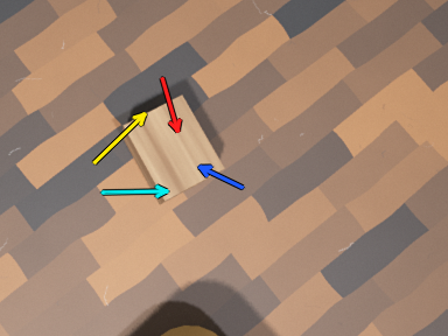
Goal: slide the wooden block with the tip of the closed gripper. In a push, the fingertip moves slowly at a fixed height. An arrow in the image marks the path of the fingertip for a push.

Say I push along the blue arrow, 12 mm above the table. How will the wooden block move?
It slides along with almost no turn.

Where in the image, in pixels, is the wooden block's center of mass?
[170, 151]

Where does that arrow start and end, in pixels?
From [242, 187] to [200, 167]
